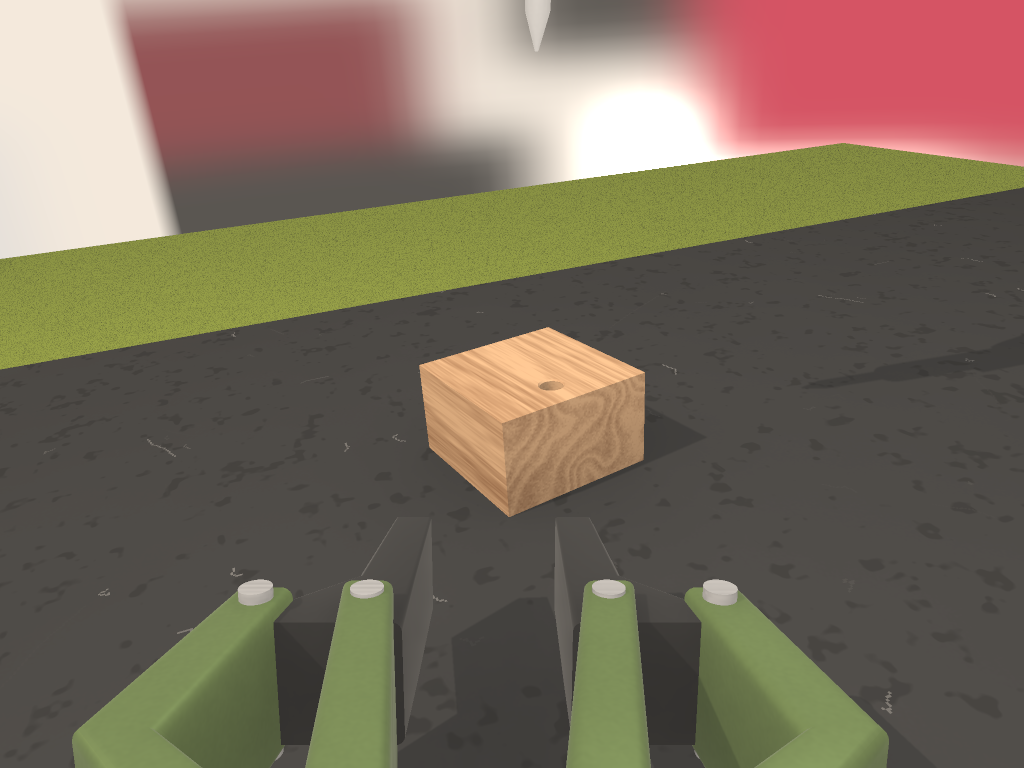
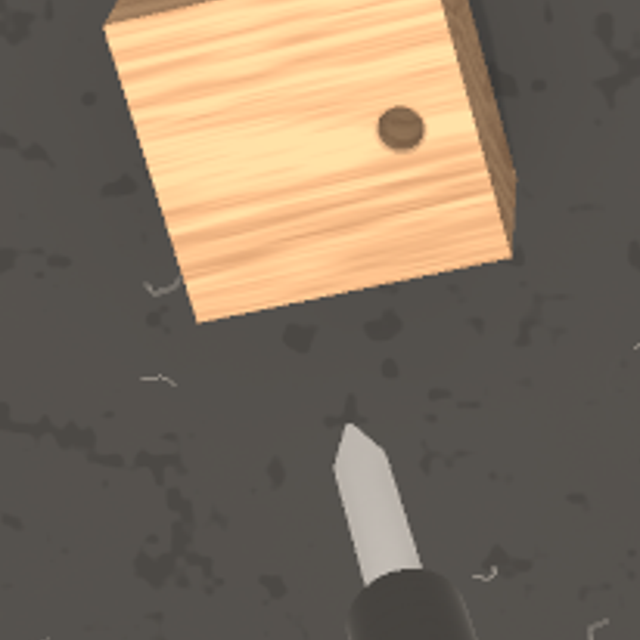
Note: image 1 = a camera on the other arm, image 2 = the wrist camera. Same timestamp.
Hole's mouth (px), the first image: (551, 384)
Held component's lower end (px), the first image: (536, 50)
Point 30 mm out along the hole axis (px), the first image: (546, 269)
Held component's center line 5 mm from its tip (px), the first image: (537, 24)
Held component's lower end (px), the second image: (349, 426)
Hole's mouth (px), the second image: (400, 129)
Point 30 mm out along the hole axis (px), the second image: (381, 225)
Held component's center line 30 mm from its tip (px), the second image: (399, 596)
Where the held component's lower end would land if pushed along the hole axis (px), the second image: (404, 132)
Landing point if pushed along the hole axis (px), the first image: (550, 385)

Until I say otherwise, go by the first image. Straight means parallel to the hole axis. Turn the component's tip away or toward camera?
toward

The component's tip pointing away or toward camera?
away

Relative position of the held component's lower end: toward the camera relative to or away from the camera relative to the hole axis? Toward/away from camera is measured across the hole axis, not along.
Toward

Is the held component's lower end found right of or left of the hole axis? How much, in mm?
0 mm

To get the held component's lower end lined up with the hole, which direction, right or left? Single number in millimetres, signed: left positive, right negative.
0

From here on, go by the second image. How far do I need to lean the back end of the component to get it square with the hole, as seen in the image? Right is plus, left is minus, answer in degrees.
-13°

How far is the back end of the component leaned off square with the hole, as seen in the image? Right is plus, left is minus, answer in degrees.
13°
